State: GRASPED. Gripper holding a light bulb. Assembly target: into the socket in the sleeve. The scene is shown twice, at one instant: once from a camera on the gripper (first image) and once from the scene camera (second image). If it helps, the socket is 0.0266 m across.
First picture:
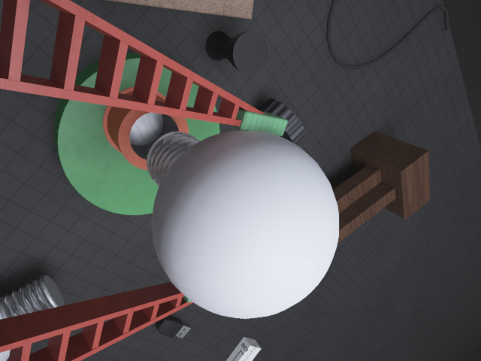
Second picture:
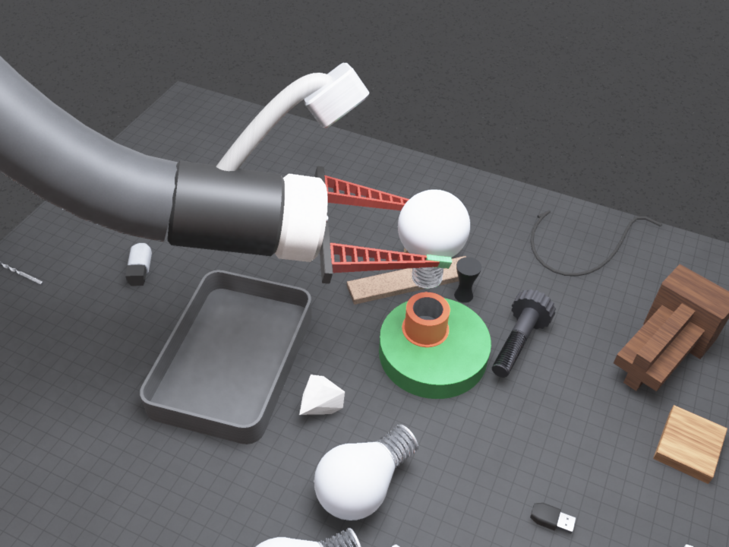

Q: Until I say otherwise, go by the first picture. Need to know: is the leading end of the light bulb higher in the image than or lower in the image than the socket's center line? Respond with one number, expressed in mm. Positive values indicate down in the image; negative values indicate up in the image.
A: -2.4
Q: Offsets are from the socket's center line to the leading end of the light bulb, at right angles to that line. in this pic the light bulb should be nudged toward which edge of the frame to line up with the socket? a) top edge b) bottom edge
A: b
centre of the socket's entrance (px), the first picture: [155, 136]
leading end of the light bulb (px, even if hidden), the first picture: [174, 158]
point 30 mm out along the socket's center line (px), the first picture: [175, 156]
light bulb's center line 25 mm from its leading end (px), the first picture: [198, 180]
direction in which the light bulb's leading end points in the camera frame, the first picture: [-0.50, -0.38, 0.78]
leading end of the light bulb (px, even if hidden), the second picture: [426, 278]
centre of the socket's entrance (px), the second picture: [428, 308]
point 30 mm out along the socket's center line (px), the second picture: [431, 285]
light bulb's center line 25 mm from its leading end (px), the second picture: [429, 257]
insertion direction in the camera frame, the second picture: [-0.02, 0.67, 0.74]
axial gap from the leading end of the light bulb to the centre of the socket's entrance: 38.0 mm
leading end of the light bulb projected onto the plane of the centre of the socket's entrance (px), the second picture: [423, 307]
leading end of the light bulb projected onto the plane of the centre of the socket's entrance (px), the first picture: [148, 133]
